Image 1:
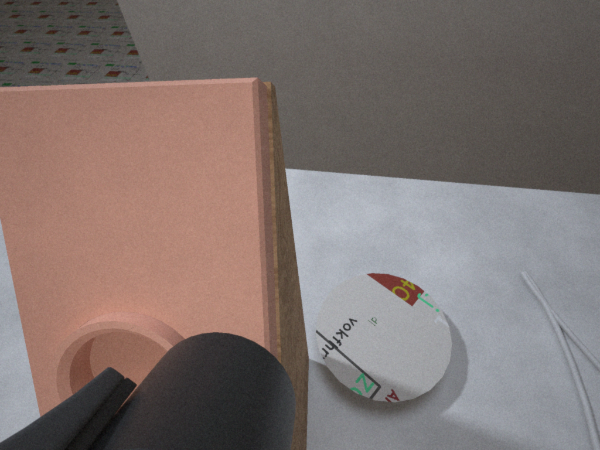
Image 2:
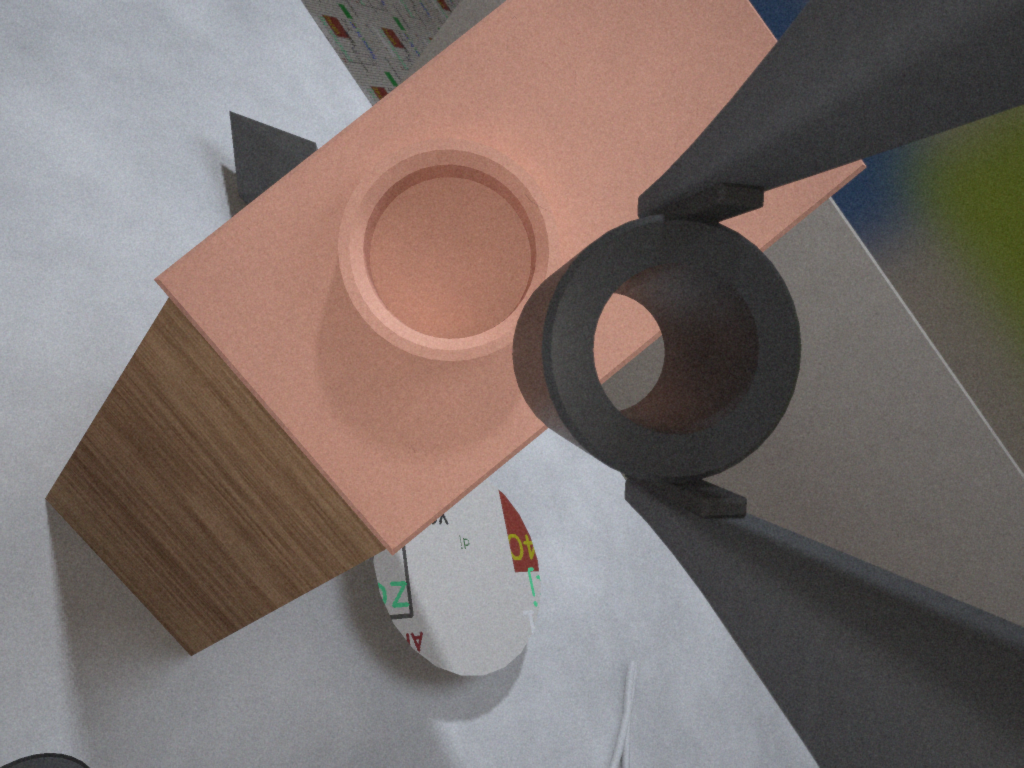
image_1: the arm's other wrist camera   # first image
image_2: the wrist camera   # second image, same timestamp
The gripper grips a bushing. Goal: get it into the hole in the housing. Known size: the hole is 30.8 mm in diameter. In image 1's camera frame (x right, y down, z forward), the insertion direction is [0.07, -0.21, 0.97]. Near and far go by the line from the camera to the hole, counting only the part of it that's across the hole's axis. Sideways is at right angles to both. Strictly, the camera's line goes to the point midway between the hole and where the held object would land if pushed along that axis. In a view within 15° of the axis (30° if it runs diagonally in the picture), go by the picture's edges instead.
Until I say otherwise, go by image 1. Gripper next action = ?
Move the bushing 20 mm to the left and 23 mm away from the viewer. Then guide it straight in.

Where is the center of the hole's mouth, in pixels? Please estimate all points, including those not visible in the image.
(122,392)

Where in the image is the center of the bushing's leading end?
(222,401)

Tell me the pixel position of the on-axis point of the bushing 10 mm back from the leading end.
(205,438)

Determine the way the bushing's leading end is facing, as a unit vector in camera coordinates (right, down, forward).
[0.08, -0.18, 0.98]

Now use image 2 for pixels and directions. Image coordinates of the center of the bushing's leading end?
(606,352)

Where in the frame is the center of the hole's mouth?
(450,250)

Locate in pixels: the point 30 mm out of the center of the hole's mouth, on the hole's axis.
(447,214)

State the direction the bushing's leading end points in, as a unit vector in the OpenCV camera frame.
[-0.11, -0.03, 0.99]

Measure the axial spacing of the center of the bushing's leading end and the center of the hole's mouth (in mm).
12

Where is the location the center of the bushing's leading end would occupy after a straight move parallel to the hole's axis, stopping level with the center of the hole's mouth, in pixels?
(590,351)

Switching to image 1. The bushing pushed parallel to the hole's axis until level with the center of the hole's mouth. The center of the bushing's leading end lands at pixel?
(236,365)

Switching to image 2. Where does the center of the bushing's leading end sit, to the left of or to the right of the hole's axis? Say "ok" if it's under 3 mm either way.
right

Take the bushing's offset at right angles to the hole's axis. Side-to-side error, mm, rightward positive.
25 mm
